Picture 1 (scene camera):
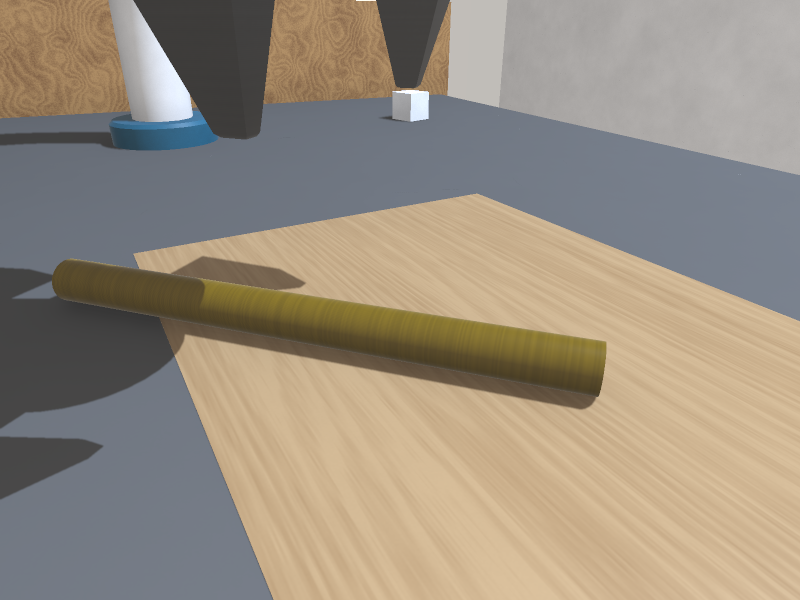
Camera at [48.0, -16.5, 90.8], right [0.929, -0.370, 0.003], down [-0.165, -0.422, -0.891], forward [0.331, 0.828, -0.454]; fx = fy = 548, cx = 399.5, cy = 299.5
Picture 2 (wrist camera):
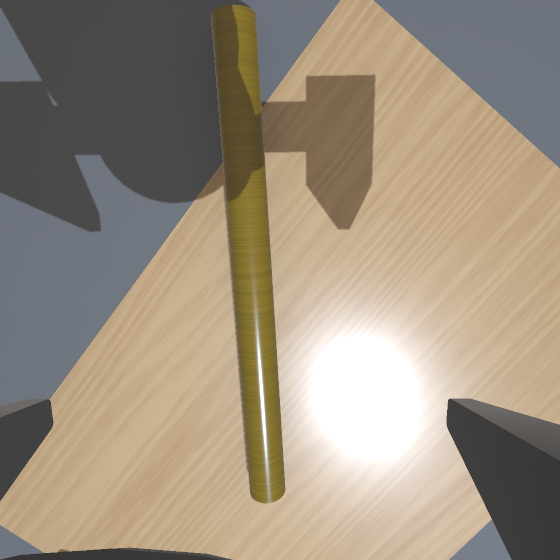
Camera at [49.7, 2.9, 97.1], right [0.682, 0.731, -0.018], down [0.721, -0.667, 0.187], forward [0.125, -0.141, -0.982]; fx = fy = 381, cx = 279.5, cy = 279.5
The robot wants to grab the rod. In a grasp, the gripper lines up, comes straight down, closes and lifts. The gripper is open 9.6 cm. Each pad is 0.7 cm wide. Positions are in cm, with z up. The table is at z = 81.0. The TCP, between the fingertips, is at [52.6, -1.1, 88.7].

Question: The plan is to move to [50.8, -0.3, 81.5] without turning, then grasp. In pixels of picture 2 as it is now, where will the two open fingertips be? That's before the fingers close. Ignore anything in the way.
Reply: [135, 280] and [364, 278]

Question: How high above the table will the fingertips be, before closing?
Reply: 0.5 cm

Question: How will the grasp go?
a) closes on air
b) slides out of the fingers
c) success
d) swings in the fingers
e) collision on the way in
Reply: c
